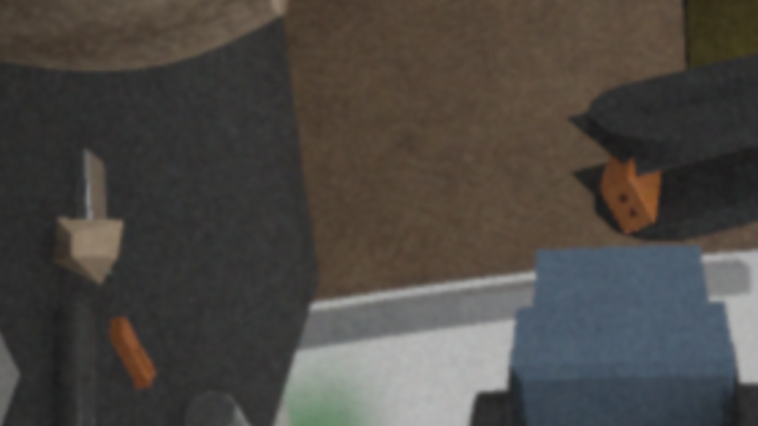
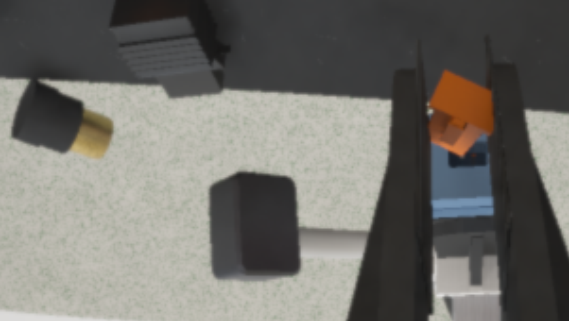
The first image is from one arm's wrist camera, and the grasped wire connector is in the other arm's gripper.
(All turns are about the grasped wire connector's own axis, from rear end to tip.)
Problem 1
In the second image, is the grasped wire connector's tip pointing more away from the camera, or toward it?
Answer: away

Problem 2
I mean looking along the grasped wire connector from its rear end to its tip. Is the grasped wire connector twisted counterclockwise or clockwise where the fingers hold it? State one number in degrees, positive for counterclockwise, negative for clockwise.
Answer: -27.3

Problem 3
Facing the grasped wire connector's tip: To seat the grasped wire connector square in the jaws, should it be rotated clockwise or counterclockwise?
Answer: clockwise

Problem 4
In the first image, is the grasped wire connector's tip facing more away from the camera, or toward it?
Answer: toward
